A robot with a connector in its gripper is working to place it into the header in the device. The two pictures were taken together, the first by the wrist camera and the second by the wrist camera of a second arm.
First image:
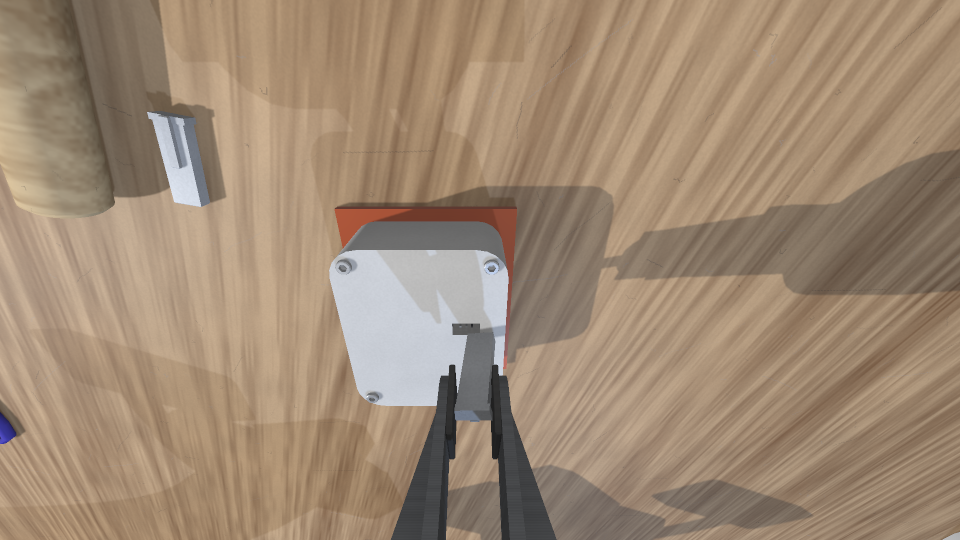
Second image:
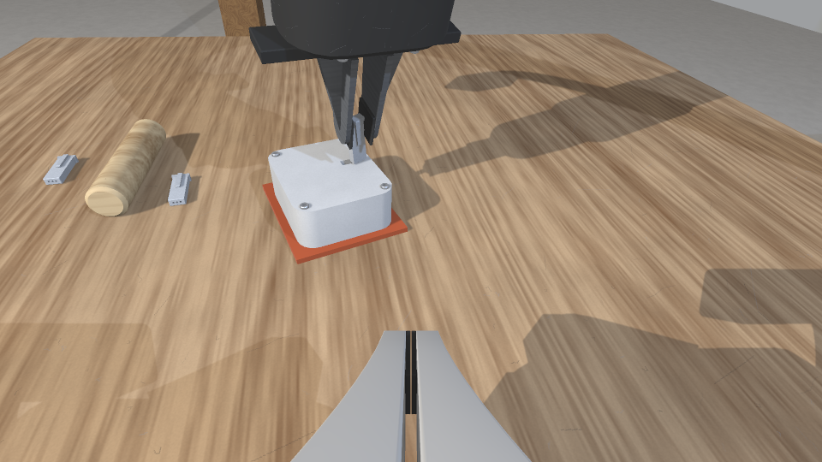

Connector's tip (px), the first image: (481, 336)
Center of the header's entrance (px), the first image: (466, 329)
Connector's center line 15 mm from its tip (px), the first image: (477, 372)
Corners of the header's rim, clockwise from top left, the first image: (452, 323), (480, 323), (479, 335), (452, 335)
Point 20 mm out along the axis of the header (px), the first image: (464, 372)
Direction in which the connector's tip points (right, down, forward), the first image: [0.11, -0.60, 0.79]
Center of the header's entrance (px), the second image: (348, 161)
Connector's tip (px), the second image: (358, 159)
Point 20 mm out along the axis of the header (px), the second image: (347, 131)
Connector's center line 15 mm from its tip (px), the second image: (356, 139)
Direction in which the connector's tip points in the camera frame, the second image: [-0.01, 0.66, 0.75]
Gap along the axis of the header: 1.2 mm
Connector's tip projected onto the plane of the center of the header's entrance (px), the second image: (358, 161)
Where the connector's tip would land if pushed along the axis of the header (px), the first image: (481, 334)
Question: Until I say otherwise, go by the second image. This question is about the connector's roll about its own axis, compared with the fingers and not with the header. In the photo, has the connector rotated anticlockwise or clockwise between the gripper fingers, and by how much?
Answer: It has rotated 11° anticlockwise between the fingers.
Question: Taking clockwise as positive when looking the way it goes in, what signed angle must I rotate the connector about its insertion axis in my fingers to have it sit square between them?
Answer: 11°
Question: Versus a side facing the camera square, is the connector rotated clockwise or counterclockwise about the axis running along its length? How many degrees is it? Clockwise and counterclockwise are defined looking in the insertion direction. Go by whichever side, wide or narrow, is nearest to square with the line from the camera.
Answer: Can't tell exactly from this view: probably between 21° counterclockwise and 52° counterclockwise. A closer look or another angle would help.
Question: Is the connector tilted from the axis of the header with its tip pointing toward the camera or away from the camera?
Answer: Away
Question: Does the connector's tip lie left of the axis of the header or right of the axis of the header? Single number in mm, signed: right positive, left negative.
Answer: 5.8
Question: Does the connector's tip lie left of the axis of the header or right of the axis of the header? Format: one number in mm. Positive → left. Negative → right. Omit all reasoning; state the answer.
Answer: -5.8
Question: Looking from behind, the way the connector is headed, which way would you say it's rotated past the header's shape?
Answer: Counterclockwise.
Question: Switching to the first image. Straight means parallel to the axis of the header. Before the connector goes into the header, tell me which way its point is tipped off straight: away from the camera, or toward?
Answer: Toward
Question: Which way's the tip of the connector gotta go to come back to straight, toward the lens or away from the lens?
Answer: Away
